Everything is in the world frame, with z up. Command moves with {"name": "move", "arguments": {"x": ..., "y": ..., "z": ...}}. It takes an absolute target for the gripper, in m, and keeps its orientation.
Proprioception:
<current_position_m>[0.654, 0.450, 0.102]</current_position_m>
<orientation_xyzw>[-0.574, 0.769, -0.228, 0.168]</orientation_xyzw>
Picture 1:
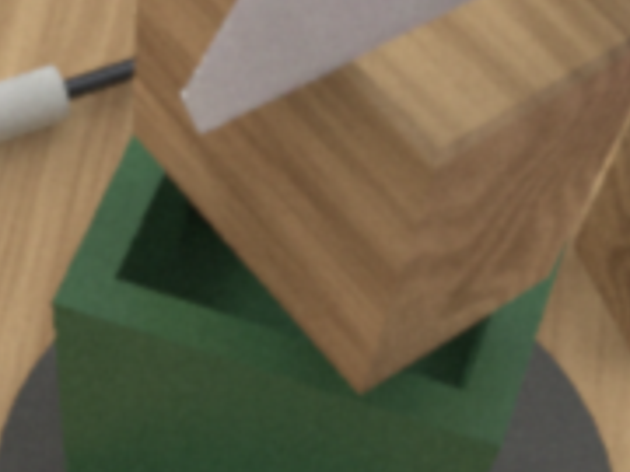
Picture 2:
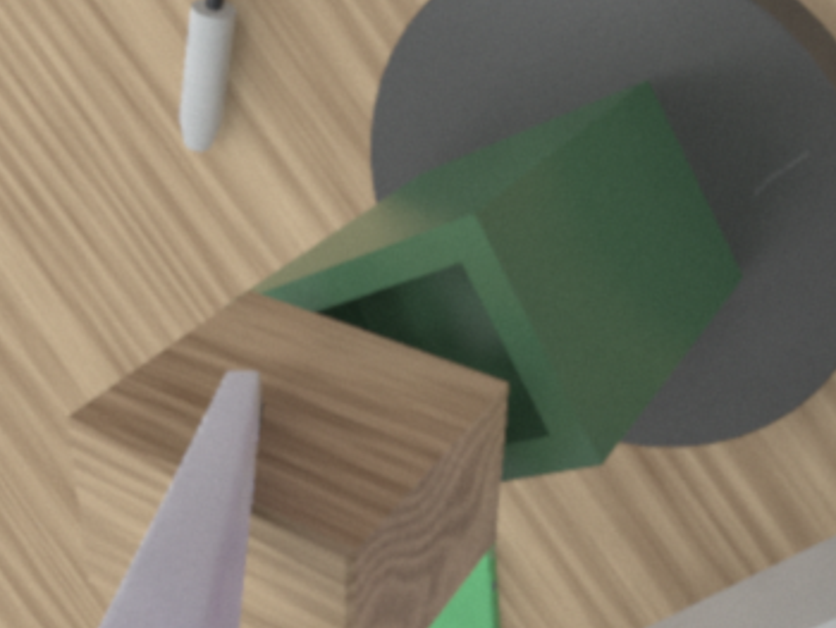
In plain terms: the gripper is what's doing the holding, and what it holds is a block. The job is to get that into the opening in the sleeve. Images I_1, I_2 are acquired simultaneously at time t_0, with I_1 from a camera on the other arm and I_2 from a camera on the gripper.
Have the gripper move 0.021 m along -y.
{"name": "move", "arguments": {"x": 0.654, "y": 0.429, "z": 0.102}}

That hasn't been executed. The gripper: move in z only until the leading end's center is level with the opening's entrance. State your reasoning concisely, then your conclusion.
Now at [0.654, 0.450, 0.102]
Move by [0.000, 0.000, -0.007]
x: 0.654 + 0.000 = 0.654
y: 0.450 + 0.000 = 0.450
z: 0.102 - 0.007 = 0.095
Final answer: {"name": "move", "arguments": {"x": 0.654, "y": 0.450, "z": 0.095}}
